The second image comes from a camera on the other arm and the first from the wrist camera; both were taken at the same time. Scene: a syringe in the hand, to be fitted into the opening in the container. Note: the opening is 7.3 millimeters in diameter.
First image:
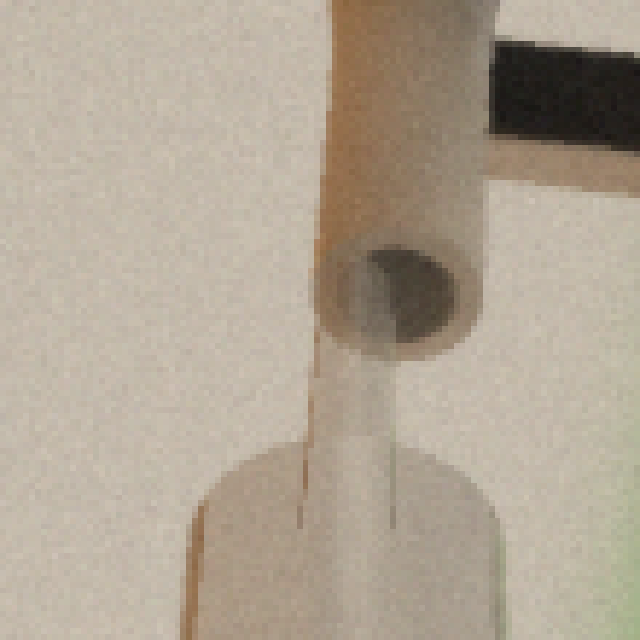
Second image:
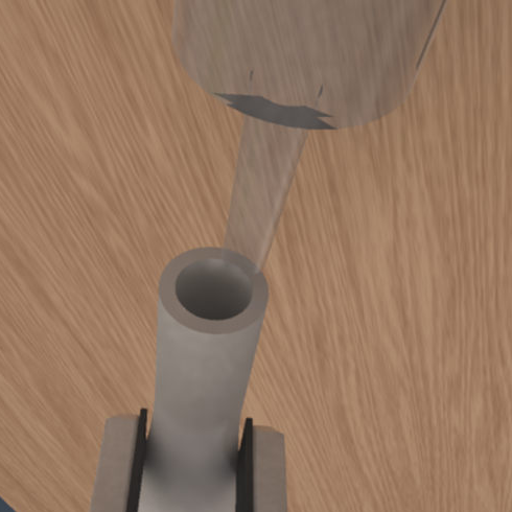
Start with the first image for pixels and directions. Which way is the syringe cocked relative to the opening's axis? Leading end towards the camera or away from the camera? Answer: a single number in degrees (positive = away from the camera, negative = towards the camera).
2
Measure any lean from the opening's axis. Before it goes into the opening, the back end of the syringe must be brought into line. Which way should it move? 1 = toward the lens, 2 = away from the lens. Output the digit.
2
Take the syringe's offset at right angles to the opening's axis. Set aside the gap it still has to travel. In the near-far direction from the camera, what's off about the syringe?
It's too near the camera.
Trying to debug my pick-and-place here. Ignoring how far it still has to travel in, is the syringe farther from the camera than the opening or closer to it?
Closer
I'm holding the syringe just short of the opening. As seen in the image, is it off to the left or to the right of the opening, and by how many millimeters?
To the left, 3 mm
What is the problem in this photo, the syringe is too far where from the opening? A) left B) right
A
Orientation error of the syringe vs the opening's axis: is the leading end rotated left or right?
left
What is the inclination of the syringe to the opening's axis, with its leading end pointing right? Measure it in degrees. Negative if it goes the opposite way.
-2
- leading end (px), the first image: (354, 285)
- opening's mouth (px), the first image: (397, 296)
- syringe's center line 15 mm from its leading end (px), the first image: (349, 457)
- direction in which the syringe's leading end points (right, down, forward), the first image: [0.00, -0.73, 0.68]
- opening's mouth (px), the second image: (214, 288)
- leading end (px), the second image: (244, 257)
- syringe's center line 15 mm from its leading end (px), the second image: (274, 133)
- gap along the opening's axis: 0.2 cm
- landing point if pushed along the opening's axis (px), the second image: (241, 271)
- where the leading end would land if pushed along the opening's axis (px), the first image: (356, 262)
